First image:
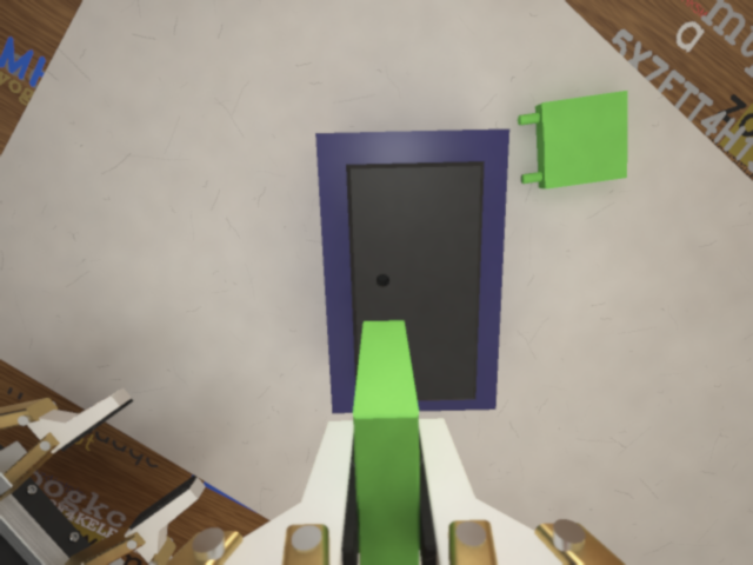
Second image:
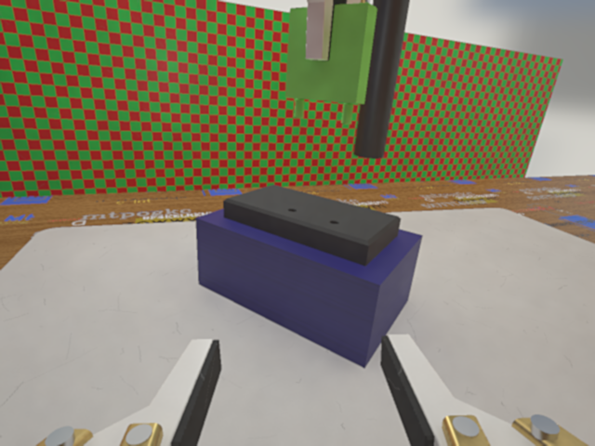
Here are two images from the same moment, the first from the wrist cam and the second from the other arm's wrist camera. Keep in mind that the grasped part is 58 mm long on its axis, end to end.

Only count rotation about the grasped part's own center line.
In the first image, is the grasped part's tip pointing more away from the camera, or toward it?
Away

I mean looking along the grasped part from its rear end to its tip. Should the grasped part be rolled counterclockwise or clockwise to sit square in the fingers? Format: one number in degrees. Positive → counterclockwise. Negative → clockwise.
0.0
